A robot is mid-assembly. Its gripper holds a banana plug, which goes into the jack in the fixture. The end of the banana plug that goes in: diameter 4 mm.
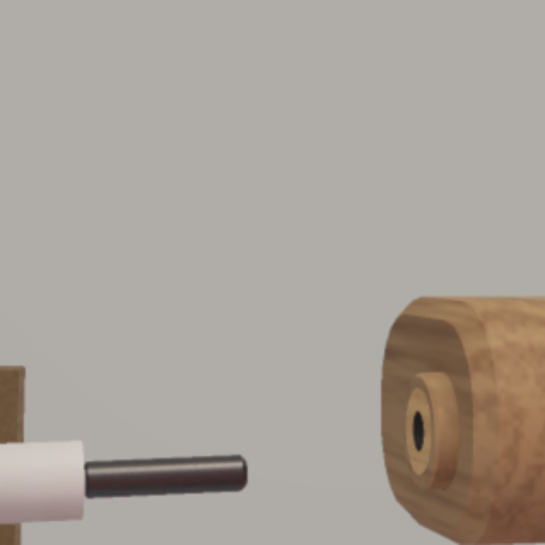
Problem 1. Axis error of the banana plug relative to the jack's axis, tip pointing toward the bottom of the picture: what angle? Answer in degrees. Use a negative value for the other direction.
-1
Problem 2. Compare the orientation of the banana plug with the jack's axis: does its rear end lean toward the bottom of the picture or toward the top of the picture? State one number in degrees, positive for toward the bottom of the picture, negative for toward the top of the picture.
+1
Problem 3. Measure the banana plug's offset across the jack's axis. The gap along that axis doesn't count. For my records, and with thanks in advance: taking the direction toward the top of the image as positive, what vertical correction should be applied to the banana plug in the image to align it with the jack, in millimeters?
+3.9 mm
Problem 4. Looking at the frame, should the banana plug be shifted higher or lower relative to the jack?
Higher
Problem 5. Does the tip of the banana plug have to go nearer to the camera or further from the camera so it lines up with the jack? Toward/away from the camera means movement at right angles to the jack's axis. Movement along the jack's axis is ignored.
nearer
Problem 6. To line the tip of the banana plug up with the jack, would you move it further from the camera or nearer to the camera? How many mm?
nearer, 16.9 mm
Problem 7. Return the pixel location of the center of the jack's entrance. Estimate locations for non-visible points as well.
(418, 431)
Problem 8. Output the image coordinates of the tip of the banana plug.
(245, 472)
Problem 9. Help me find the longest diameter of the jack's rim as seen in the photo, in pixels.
41 px
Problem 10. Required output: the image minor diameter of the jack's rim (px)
12 px
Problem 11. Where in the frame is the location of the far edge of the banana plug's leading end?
(244, 472)
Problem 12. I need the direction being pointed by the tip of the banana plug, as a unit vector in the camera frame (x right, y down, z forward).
[0.98, 0.00, 0.21]
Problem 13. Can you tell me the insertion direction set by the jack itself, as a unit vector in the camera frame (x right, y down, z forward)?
[0.96, 0.03, 0.27]
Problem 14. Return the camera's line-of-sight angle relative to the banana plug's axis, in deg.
81°
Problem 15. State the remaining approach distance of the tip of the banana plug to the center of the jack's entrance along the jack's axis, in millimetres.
14.9 mm
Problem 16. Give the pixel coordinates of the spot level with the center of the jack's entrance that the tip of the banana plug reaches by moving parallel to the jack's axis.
(375, 469)
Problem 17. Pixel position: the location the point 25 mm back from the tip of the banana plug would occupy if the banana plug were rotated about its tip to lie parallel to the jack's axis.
(17, 478)
